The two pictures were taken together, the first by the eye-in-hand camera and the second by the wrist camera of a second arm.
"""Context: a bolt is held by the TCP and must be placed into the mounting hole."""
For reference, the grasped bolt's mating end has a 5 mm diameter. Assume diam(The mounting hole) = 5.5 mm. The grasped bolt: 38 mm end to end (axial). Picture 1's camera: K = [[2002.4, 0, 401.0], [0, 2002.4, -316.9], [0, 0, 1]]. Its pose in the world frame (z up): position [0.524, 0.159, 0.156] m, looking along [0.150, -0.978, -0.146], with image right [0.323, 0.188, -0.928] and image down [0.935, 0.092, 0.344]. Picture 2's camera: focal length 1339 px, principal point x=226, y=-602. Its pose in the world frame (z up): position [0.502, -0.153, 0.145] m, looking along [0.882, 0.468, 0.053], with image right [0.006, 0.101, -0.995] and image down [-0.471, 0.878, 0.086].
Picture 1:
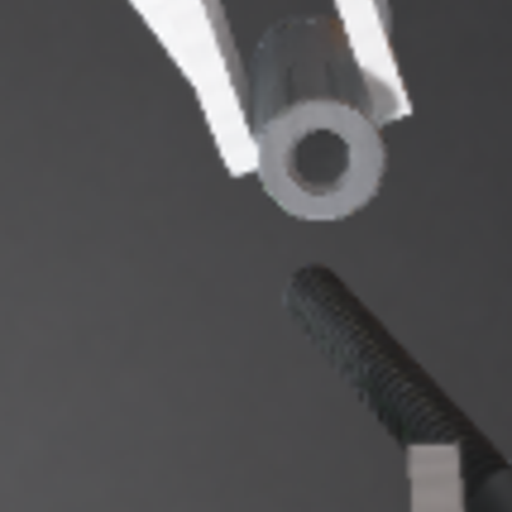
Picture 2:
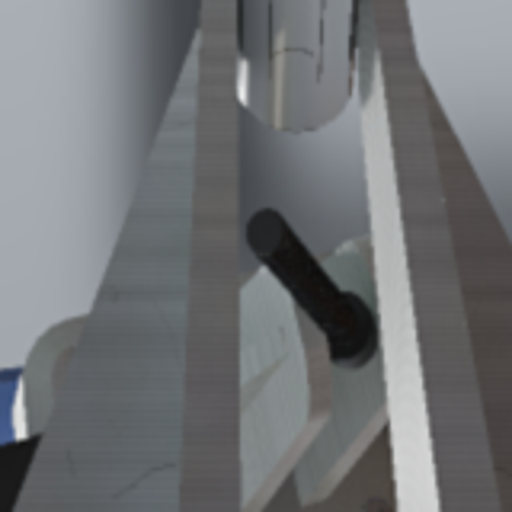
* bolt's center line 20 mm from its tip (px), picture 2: x=313, y=289
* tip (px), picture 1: x=309, y=291
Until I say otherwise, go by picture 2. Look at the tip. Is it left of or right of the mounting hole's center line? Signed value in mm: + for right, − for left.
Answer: -3
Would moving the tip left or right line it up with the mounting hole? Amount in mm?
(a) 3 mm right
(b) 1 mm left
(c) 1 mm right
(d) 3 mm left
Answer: a
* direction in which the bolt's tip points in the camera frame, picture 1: [-0.44, -0.19, 0.88]
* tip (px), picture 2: x=265, y=230
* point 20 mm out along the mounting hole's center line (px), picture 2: x=289, y=193
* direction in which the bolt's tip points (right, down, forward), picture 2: [-0.32, -0.73, -0.60]
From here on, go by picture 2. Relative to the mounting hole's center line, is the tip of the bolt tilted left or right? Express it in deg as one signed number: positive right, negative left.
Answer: -18
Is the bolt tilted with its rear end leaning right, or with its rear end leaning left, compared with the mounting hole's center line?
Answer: right
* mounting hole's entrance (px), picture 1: x=322, y=160
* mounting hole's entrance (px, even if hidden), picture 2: x=294, y=78
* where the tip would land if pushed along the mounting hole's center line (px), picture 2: x=268, y=78
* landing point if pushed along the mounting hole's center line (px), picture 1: x=295, y=170
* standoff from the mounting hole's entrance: 27 mm
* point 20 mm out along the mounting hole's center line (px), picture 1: x=335, y=244
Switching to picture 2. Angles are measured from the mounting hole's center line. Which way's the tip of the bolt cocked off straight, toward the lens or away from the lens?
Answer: Toward
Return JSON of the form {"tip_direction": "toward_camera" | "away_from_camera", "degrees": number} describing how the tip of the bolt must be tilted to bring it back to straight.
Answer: {"tip_direction": "away_from_camera", "degrees": 12}
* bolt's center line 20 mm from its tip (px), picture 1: x=419, y=415
